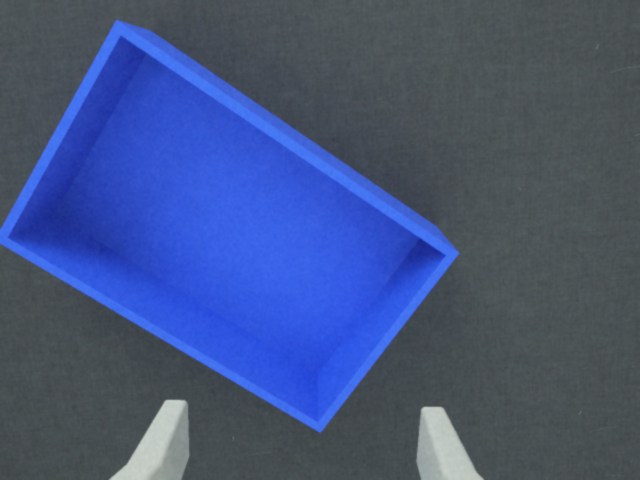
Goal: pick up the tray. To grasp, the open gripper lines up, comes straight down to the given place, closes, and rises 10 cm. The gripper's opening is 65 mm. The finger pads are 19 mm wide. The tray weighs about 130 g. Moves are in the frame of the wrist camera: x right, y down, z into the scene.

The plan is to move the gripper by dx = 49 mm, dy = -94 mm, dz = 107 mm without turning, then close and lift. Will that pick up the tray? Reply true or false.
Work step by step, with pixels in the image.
Open fingertips: [344, 153] and [483, 158]
Their height above the table: 14 mm
Way in: a finger hits the tray at [332, 178].
Answer: false

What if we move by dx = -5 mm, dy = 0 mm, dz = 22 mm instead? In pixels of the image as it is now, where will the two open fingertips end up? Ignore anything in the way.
[187, 407] and [390, 413]

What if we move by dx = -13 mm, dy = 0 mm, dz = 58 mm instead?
[189, 380] and [359, 384]

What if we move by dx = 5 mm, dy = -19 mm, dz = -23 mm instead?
[188, 383] and [456, 390]

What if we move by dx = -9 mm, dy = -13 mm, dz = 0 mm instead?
[157, 385] and [387, 391]

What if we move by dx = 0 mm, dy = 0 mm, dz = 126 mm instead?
[246, 346] and [375, 350]

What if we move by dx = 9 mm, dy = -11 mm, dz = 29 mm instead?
[236, 367] and [431, 373]
